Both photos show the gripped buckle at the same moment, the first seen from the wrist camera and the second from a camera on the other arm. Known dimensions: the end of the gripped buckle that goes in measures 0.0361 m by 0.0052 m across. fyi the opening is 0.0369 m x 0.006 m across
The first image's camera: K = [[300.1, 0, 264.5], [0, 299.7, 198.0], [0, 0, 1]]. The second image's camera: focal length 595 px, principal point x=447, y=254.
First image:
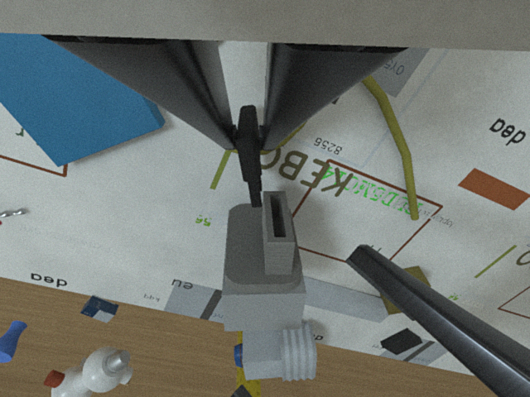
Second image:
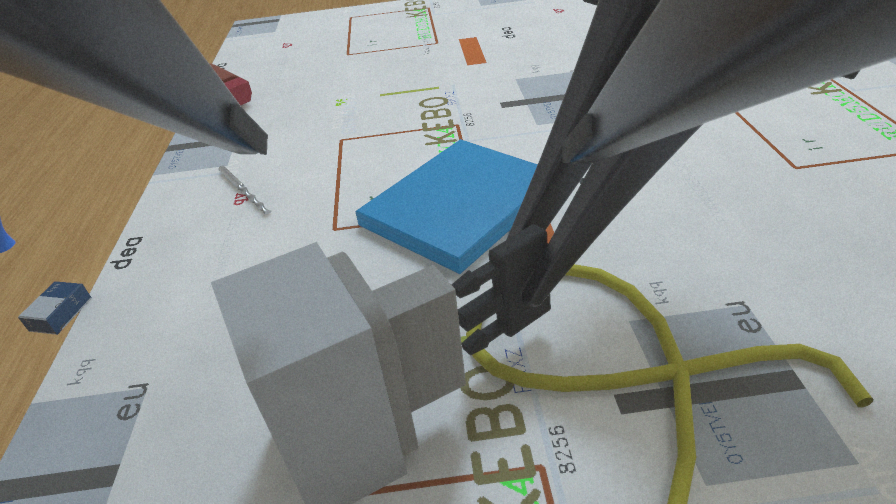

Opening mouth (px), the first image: x=277, y=213
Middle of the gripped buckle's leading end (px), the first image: x=257, y=188
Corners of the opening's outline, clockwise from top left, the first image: x=269, y=194, x=279, y=194, x=286, y=237, x=274, y=237
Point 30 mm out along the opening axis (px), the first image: x=280, y=164
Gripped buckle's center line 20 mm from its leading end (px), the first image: x=252, y=156
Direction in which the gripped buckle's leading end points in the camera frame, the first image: [0.11, 0.79, 0.61]
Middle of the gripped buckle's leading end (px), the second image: x=461, y=321
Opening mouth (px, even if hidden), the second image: x=451, y=327
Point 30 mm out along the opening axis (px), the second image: x=528, y=291
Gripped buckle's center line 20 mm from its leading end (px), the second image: x=503, y=293
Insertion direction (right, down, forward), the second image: [-0.87, 0.37, -0.32]
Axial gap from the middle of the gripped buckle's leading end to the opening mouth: 8.7 mm
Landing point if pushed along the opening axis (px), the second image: x=439, y=331
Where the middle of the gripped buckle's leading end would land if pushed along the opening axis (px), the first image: x=257, y=201

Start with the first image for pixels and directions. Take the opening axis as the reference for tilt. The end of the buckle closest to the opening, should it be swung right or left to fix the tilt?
It should be swung left.

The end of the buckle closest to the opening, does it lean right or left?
It leans right.

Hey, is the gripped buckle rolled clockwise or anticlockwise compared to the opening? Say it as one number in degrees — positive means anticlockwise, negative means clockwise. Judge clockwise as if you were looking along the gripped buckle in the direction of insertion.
-2

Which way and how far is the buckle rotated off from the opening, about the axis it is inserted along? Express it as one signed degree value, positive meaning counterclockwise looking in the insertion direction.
-2°

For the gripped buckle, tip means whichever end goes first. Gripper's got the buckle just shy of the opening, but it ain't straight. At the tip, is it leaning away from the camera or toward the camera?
Away

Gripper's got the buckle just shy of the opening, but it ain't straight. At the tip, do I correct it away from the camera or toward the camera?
Toward

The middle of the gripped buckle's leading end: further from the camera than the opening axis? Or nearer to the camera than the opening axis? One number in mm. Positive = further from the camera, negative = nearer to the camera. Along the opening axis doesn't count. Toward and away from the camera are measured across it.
10.7

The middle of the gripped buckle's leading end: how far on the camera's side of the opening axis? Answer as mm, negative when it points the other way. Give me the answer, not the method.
-10.7

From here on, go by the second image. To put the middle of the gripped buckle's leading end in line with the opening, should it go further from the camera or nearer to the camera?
Nearer

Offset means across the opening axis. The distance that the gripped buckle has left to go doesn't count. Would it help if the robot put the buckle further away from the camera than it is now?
No
